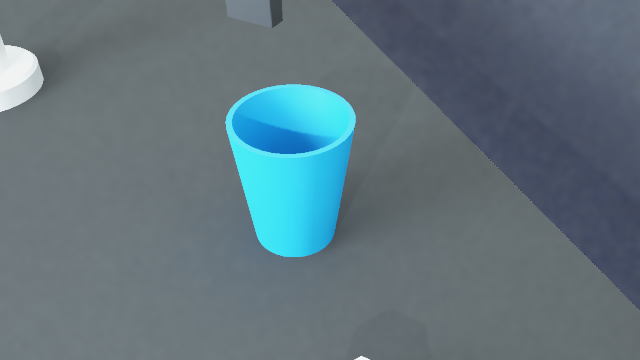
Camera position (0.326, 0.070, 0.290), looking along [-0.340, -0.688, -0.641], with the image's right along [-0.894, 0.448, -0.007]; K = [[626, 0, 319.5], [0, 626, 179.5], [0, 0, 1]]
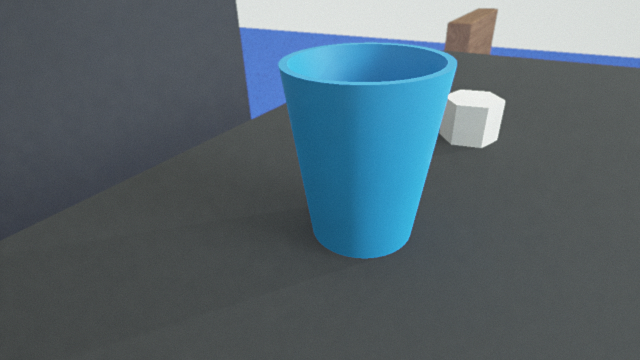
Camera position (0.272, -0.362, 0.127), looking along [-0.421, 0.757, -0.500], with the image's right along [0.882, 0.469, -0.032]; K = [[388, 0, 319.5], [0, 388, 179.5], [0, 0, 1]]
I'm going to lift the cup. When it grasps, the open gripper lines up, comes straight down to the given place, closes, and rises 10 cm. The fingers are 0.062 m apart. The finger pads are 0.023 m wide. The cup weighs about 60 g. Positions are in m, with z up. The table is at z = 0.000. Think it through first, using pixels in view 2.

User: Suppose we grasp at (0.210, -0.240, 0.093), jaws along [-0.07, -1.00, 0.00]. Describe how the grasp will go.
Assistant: Open fingertips: (277, 93) and (370, 50)
Their height above the table: 0.093 m
Way in: clear.
Between the pads: nothing. They close 0.005 m short of it.
Answer: The fingers miss it, and close on air.
